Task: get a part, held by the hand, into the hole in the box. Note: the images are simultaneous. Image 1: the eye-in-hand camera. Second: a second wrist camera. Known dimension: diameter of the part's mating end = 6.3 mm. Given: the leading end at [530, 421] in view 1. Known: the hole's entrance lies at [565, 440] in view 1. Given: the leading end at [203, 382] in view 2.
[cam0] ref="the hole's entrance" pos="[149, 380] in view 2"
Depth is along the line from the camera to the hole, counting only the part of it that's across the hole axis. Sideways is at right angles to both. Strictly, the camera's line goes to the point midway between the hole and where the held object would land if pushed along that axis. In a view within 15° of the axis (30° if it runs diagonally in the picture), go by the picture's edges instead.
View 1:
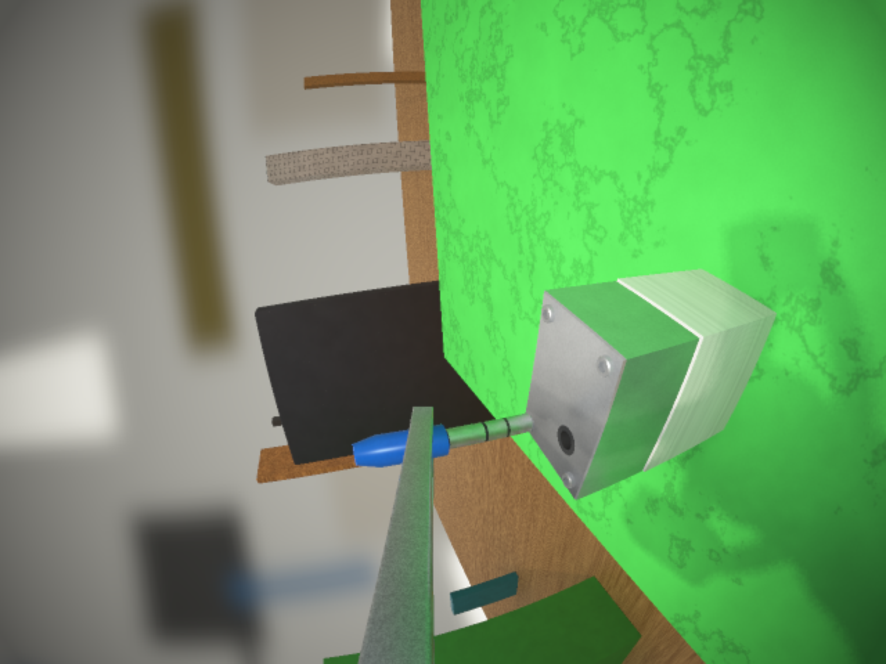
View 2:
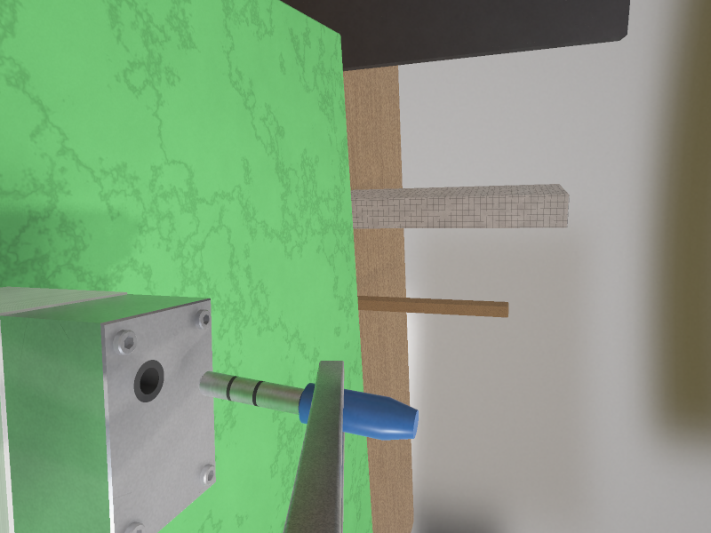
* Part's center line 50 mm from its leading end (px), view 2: [385, 418]
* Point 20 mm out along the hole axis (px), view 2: [218, 388]
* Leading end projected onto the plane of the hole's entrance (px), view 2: [176, 379]
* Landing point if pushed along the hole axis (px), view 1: [552, 415]

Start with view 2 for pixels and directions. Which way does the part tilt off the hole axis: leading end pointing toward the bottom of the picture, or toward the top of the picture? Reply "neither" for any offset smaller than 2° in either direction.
Up

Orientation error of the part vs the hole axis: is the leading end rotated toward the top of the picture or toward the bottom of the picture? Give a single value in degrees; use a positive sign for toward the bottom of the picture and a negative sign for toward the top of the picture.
-4

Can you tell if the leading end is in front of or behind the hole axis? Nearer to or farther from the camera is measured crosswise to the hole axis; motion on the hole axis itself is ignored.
Behind

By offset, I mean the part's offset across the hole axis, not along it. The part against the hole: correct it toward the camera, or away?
toward the camera

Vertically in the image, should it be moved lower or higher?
Lower

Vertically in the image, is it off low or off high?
High

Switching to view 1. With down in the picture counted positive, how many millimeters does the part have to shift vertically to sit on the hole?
9 mm

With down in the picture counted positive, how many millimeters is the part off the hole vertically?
-9 mm
